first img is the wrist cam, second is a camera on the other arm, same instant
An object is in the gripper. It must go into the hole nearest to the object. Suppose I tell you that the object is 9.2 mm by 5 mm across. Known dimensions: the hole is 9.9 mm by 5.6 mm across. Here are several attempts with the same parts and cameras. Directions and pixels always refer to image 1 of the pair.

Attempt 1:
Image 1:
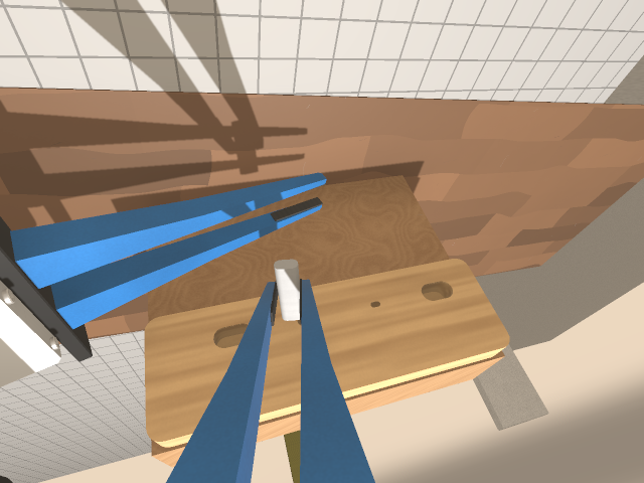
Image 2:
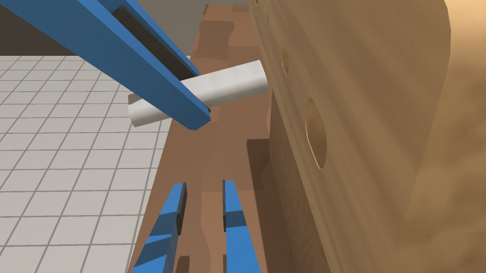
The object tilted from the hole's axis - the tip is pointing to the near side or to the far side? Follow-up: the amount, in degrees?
Near side, 10.7 degrees
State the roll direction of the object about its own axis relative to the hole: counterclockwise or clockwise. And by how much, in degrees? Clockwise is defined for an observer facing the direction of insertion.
Clockwise, 12.8 degrees
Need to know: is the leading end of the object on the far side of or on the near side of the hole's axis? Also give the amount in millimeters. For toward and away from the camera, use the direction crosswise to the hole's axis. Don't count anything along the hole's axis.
Near side, 2.3 mm
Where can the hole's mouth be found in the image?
(307, 319)
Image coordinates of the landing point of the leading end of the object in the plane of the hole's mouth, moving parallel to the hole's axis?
(291, 321)

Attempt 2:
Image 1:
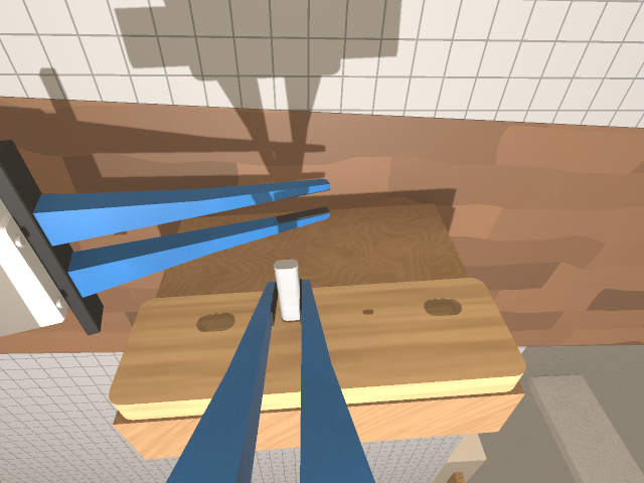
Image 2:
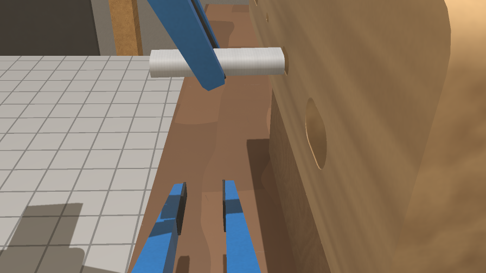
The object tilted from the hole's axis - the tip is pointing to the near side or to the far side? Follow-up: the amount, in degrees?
0.0 degrees
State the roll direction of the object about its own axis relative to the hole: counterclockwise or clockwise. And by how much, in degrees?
0.0 degrees
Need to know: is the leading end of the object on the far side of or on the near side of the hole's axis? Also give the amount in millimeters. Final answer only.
0.0 mm
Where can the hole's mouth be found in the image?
(292, 316)
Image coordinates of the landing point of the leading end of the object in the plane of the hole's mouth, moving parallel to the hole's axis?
(292, 316)

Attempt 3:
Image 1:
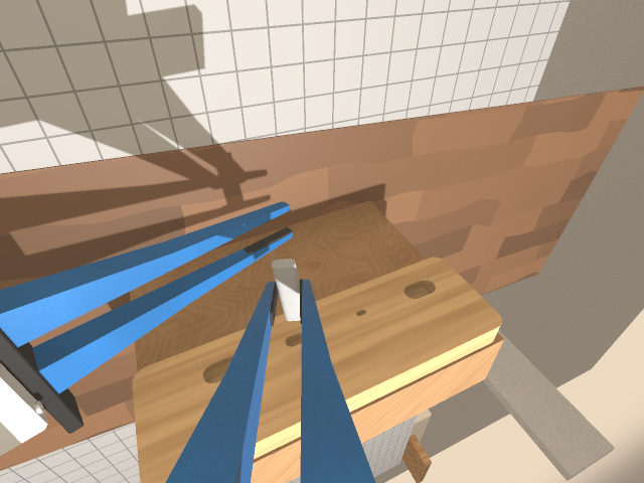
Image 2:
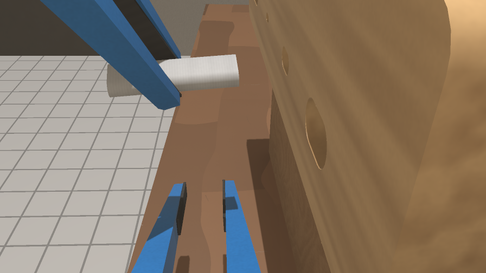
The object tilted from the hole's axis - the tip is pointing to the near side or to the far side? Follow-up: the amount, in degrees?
Near side, 1.7 degrees
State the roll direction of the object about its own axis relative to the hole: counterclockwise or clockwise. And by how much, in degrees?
Clockwise, 24.0 degrees
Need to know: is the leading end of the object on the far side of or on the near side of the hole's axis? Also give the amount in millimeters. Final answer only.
Far side, 3.7 mm
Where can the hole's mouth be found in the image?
(295, 339)
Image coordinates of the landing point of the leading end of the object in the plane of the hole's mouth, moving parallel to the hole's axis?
(297, 332)

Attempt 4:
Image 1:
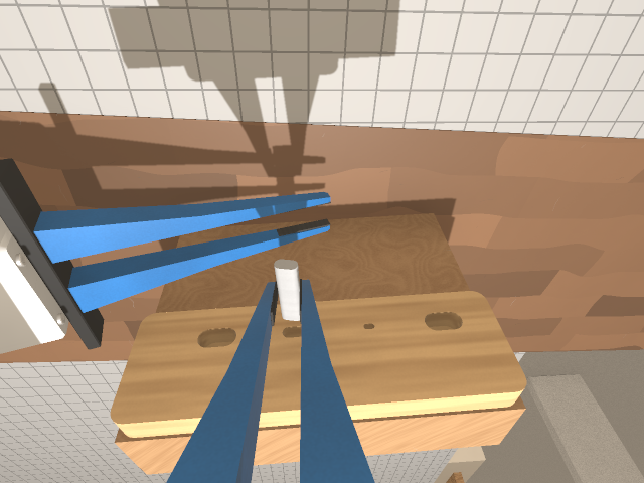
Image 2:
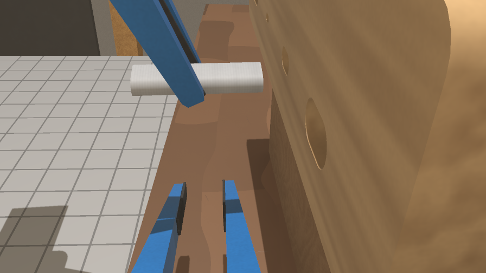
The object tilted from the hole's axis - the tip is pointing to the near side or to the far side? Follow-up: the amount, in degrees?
0.0 degrees
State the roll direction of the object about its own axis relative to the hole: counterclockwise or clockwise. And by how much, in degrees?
Clockwise, 12.5 degrees
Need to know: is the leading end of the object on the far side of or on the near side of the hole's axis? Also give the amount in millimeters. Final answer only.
Far side, 4.3 mm
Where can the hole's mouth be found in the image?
(293, 331)
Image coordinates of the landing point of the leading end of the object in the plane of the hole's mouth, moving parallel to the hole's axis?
(293, 323)

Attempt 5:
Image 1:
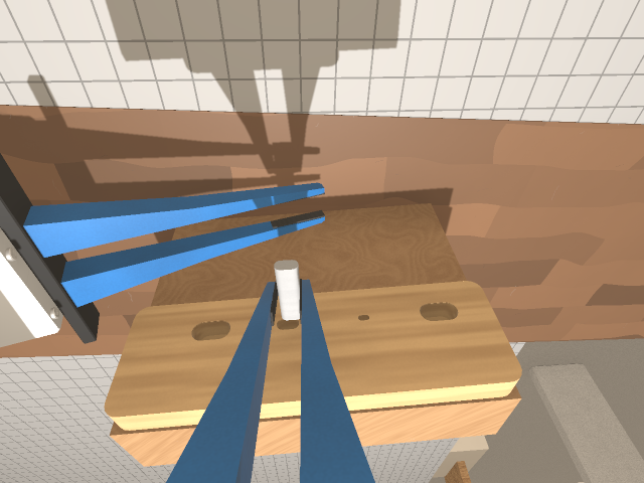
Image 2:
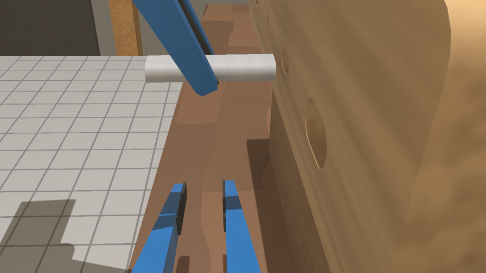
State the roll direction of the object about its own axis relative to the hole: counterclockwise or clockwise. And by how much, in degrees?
Clockwise, 0.4 degrees
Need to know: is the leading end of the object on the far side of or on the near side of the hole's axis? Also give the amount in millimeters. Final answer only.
Far side, 2.4 mm
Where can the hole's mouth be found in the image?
(287, 323)
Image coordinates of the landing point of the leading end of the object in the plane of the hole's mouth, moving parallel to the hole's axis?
(292, 318)

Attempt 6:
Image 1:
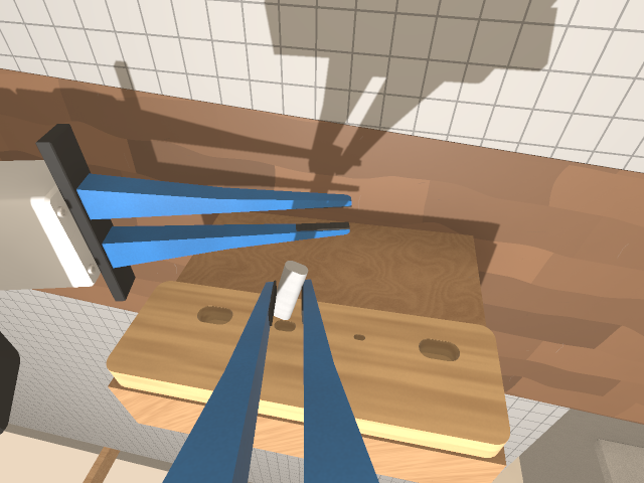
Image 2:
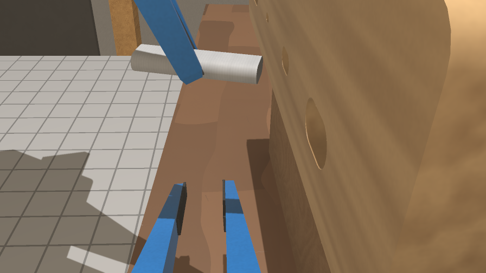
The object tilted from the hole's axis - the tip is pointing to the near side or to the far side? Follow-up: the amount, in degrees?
Far side, 7.0 degrees
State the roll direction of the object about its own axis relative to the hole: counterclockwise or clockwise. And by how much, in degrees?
Clockwise, 3.5 degrees
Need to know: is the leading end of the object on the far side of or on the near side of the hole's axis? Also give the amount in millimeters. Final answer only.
Far side, 2.1 mm
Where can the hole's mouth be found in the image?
(285, 325)
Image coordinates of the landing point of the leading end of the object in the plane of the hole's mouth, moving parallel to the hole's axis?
(282, 322)
